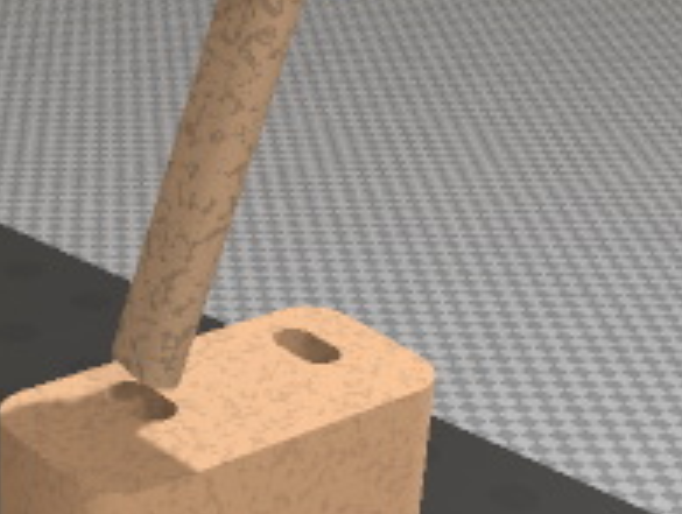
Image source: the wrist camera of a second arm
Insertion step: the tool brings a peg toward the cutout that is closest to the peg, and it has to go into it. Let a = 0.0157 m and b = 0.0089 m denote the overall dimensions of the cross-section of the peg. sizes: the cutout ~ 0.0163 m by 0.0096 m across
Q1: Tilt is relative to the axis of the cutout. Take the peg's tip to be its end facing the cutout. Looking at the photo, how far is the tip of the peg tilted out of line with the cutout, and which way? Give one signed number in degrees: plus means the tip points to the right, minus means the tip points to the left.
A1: -13.7°
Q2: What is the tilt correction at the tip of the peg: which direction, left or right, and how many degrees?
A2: Right, 13.7°
